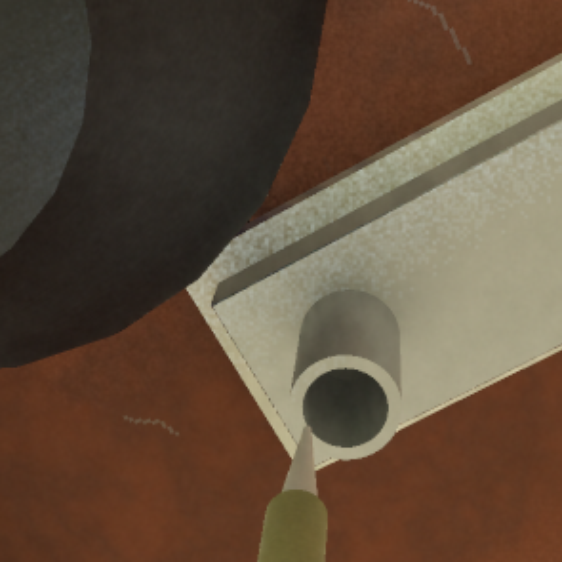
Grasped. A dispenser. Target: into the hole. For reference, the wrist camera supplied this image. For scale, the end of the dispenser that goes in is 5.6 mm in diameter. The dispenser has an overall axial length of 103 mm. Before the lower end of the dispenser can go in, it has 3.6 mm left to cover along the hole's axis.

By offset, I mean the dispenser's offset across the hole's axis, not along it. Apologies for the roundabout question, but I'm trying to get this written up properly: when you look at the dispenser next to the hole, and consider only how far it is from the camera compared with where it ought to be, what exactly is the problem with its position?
It's too far from the camera

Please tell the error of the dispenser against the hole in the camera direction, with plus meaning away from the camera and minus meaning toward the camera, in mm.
+2.3 mm

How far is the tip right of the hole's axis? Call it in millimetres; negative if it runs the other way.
-5.2

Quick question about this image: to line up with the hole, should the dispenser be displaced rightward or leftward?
It should be displaced rightward.

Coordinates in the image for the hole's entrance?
(345, 408)

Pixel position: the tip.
(307, 429)

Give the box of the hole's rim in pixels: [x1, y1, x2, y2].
[302, 368, 388, 447]

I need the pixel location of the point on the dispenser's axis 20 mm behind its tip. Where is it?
(300, 489)

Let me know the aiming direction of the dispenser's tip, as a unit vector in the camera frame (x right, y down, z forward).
[0.02, -0.42, 0.91]

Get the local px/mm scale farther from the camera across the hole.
6.3

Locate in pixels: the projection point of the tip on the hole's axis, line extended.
(344, 418)

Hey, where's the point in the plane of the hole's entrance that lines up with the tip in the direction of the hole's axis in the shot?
(308, 419)
